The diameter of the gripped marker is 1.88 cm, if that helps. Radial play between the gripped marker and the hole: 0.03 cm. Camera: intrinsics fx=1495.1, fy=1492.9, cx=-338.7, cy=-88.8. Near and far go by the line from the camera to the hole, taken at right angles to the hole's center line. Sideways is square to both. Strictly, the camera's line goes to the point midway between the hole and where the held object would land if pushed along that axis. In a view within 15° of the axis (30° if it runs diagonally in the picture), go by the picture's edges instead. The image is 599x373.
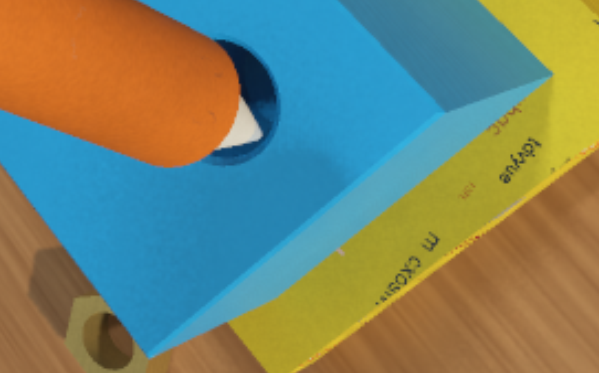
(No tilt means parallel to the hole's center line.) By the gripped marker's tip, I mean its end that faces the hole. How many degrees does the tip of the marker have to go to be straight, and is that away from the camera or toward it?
8°, toward the camera

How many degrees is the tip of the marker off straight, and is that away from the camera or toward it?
8°, away from the camera

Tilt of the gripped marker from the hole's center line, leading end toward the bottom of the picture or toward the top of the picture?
down

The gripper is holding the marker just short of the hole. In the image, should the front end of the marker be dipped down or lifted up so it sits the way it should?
up

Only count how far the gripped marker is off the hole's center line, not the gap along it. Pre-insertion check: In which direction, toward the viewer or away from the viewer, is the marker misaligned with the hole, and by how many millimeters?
Toward the viewer, 15 mm

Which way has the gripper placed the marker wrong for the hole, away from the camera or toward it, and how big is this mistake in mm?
Toward the camera, 15 mm.

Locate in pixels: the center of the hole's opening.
(214, 99)

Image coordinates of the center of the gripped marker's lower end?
(255, 134)

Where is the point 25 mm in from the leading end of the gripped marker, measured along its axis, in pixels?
(174, 98)

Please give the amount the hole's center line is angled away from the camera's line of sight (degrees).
29

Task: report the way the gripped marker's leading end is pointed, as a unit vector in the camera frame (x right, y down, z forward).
[0.69, 0.29, 0.66]

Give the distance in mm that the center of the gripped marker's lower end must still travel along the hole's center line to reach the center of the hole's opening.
20 mm

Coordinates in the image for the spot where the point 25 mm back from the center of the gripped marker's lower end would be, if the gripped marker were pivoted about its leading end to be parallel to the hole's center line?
(167, 161)

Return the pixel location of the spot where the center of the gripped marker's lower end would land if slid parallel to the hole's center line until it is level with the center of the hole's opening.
(316, 115)

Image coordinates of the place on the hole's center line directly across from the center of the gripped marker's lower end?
(151, 116)
